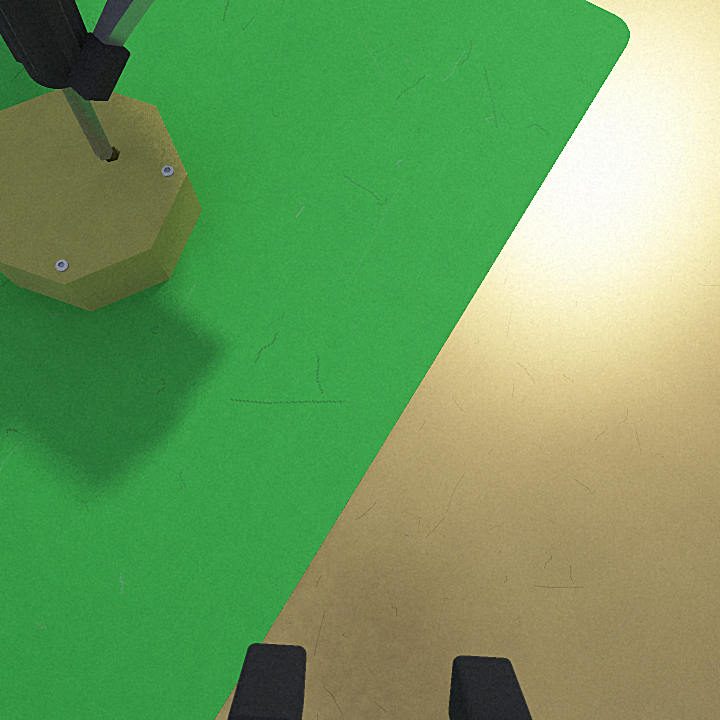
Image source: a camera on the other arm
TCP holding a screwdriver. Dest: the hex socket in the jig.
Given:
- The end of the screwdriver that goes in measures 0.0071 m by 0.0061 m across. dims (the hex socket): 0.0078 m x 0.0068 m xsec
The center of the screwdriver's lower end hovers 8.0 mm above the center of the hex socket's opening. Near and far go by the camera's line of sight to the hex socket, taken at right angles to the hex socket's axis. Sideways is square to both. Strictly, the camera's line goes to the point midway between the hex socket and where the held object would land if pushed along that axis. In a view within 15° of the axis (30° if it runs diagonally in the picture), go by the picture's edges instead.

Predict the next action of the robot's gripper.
Swing the screwdriver's top 3 degrees left and 6 degrees away from the camera, pivoting on its lower end. Shift the screwdriver 2.2 mm right and 4.2 mm away from the camera. Then push it straight in.
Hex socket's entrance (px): [111, 154]
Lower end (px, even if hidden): [104, 153]
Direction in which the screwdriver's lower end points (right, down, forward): [-0.10, 0.22, 0.97]
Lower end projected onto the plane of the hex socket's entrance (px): [110, 164]
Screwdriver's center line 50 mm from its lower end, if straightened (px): [54, 69]
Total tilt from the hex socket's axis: 7 degrees
